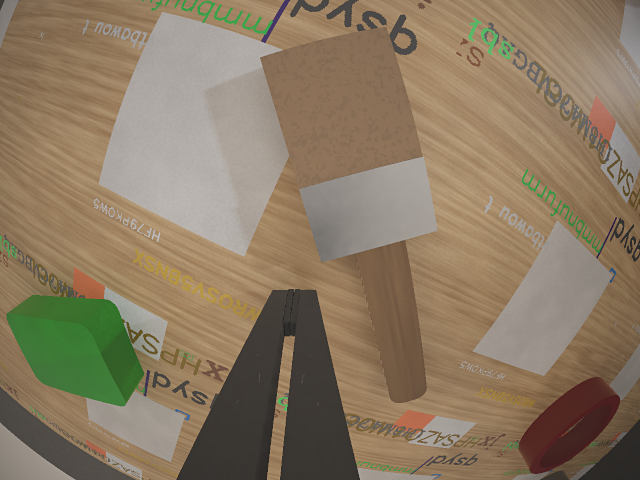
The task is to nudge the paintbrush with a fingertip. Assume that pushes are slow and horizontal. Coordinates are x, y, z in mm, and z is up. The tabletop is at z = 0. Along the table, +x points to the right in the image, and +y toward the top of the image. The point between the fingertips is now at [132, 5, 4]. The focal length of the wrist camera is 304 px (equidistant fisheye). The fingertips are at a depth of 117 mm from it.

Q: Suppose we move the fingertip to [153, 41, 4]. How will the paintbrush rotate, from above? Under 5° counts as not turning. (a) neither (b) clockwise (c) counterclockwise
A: b
